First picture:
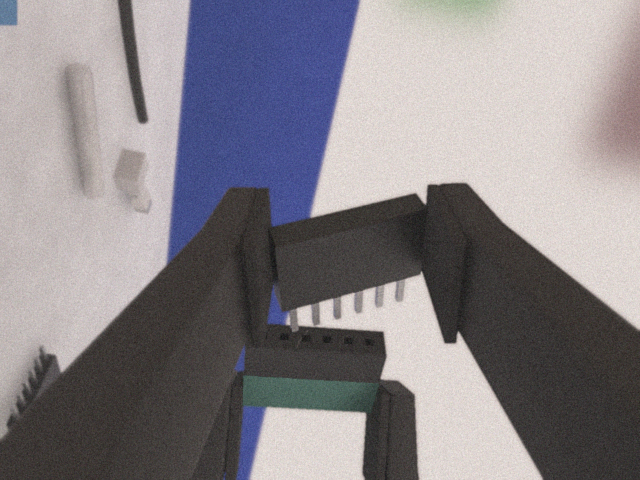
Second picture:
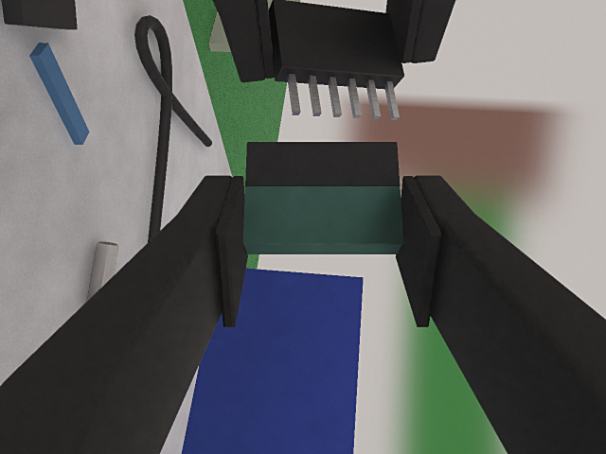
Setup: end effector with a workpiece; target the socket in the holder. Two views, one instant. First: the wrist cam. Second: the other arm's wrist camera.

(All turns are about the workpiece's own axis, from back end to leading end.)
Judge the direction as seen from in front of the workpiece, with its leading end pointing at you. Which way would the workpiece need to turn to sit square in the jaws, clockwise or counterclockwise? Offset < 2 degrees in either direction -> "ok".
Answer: counterclockwise
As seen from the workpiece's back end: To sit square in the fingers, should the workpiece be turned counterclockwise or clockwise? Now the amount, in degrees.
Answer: clockwise, 19 degrees
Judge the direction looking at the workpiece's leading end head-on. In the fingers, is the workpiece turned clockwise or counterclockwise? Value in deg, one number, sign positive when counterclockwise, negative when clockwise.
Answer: -19
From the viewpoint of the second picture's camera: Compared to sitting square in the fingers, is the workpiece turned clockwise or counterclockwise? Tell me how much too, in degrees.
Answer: clockwise, 19 degrees
